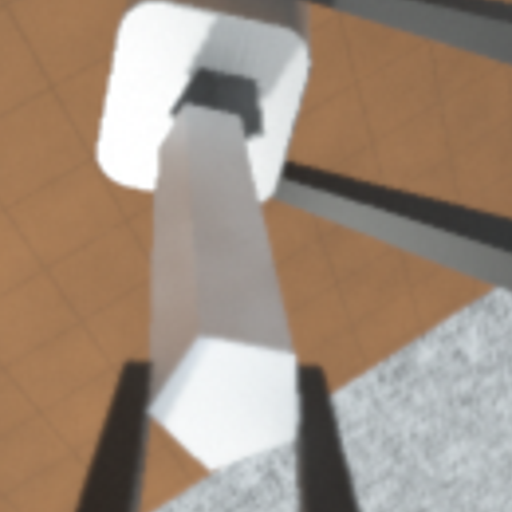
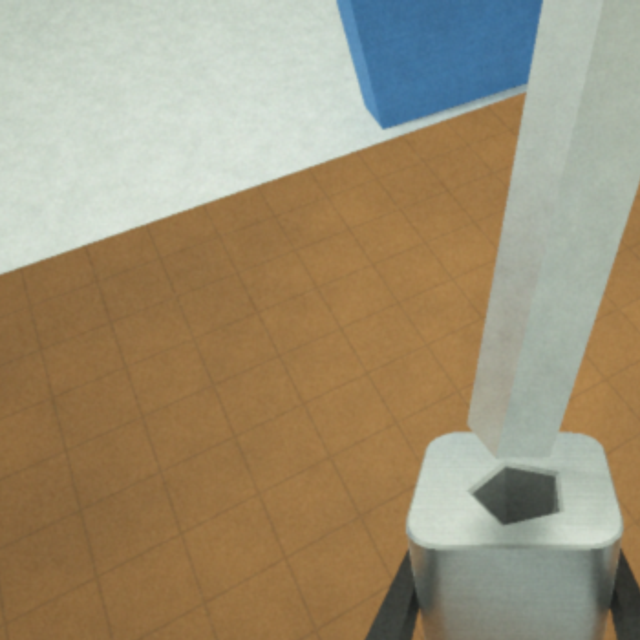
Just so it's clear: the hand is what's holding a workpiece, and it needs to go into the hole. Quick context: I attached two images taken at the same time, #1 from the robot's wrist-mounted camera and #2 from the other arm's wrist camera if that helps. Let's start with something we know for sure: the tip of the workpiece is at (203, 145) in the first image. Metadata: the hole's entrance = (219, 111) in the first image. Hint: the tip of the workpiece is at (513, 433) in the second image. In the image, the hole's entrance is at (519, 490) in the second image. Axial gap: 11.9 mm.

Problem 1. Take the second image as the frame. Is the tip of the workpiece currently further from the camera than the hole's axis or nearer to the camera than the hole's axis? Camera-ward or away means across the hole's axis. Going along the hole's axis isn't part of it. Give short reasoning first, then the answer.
The second image: tip at (513, 433), hole at (519, 490)
The first image: tip at (203, 145), hole at (219, 111)
Let g be the gap along the axis, d the offset away from the second image's camera, and s the offset to the right in the second image
s ≈ -1.3 mm
In the second image it looks 10.4 mm out along the axis: 0.77 g + 0.64 d + 0.01 s = 10.4
In the first image it looks -2.2 mm across the axis (right is positive): -0.99 d + 0.12 s = -2.2
Solving: g = 11.8 mm, d = 2.1 mm
Answer: further
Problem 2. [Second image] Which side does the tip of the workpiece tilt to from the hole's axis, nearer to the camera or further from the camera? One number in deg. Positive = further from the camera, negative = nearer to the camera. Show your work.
If it were straight, the workpiece would be seen about 57° from end-on
It's seen about 54° from end-on
Its tail end leans 57 - 54 = 3° nearer to the camera, so its tip points further from the camera
Answer: 3
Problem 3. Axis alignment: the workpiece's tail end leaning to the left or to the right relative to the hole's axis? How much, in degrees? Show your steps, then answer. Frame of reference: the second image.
Tip at (513, 433)
50 mm back along its center line: (595, 111)
If it were straight, that would be at (513, 98)
The difference has a component of 80.9 px to the right
At about 8.08 px/mm, that's 80.9 / 8.08 = 10.0 mm
Its tail end leans asin(10.0 / 50) = 12° that way, so its tip points to the left
Answer: right, 12 degrees
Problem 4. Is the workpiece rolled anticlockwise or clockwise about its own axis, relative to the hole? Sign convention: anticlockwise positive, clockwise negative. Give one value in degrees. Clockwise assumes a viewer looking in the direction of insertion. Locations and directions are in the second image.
-2
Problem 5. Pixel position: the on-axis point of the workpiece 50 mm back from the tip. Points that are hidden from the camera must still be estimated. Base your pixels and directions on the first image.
(216, 266)
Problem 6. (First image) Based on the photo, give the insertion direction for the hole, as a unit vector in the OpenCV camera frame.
[0.00, -0.53, 0.85]
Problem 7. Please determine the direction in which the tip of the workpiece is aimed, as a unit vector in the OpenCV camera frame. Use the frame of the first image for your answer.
[-0.10, -0.37, 0.92]
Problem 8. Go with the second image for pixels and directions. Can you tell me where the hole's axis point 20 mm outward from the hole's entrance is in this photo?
(520, 400)
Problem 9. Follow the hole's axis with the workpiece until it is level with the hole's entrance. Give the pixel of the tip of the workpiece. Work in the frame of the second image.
(513, 483)
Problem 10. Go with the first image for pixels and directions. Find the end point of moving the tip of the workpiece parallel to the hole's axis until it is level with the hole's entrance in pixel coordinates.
(207, 114)
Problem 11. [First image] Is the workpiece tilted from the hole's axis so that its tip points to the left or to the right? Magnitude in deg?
left, 4 degrees
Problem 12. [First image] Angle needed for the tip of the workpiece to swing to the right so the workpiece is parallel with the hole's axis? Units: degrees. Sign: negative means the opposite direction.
4
